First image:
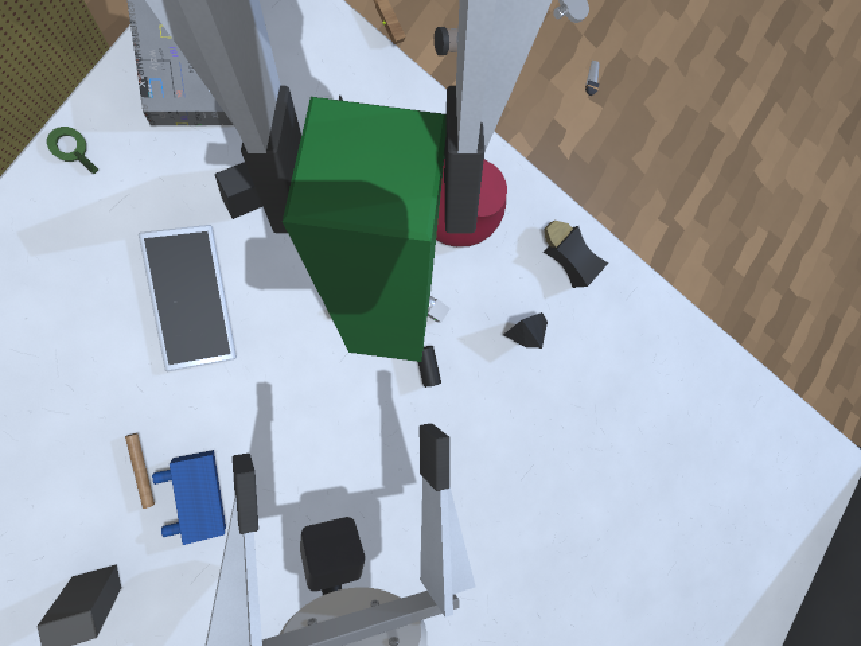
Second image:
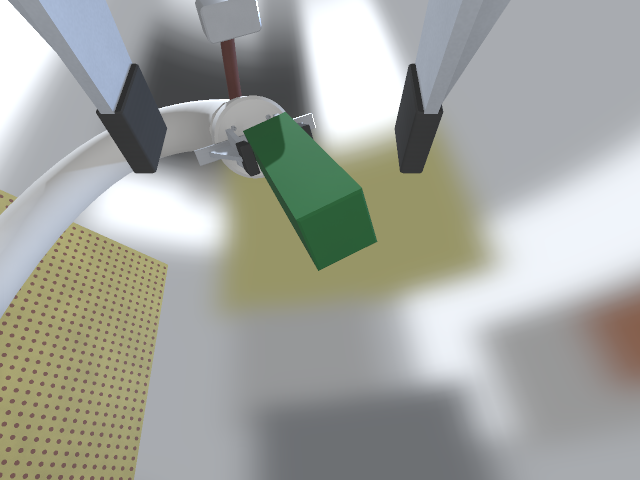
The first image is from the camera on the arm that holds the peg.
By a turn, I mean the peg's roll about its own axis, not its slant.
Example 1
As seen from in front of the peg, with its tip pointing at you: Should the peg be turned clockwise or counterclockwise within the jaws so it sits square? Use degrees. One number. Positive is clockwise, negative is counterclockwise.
7
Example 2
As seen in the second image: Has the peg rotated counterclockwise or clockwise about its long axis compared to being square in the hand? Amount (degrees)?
Counterclockwise, 7 degrees
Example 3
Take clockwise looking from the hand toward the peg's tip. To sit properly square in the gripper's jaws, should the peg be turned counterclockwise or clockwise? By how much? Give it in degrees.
Counterclockwise, 7 degrees
